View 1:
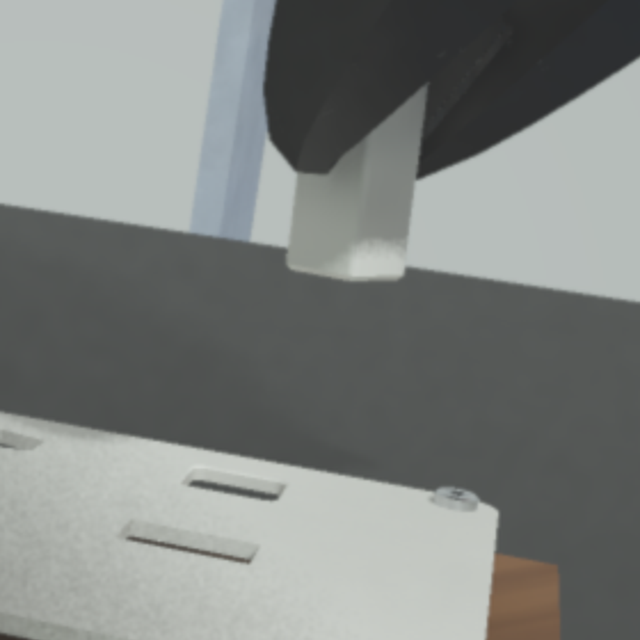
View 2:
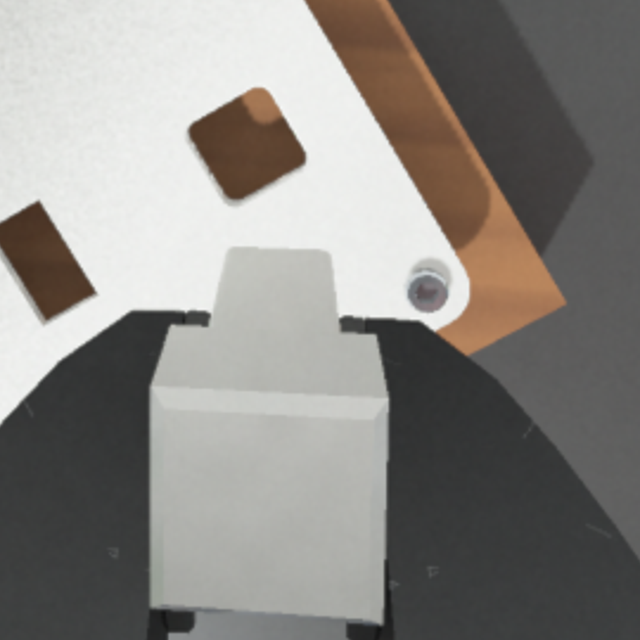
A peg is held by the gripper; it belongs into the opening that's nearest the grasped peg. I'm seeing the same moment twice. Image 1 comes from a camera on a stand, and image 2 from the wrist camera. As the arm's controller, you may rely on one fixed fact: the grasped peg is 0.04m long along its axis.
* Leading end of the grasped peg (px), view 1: [344, 274]
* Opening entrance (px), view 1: [234, 482]
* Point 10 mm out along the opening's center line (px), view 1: [245, 406]
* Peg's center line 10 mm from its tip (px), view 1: [354, 193]
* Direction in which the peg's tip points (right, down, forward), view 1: [-0.09, 0.98, 0.17]
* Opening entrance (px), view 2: [246, 146]
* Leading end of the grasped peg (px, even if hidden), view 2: [277, 298]
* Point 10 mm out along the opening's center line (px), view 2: [243, 166]
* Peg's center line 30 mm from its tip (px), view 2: [270, 440]
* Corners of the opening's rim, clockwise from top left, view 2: [181, 129], [263, 81], [313, 163], [230, 209]
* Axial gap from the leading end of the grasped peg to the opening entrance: 28.7 mm
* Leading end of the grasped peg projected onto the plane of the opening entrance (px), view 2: [279, 212]
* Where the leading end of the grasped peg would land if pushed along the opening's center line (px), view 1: [307, 498]

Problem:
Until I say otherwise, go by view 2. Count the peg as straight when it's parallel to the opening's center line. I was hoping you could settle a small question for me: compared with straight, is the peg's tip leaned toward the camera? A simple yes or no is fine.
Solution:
No

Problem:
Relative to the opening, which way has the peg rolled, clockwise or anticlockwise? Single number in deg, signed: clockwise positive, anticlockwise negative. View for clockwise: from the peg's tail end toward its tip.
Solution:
+31

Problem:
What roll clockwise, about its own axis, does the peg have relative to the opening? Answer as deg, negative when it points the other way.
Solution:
+31

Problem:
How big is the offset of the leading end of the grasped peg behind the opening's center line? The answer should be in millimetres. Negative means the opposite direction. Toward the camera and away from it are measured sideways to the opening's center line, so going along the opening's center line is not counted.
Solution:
+8.4

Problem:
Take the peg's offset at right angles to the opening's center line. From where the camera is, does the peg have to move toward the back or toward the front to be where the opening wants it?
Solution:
front

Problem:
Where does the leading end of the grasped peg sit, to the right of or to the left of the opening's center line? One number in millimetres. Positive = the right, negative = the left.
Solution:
+4.8

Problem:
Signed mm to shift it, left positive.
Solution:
4.8 mm
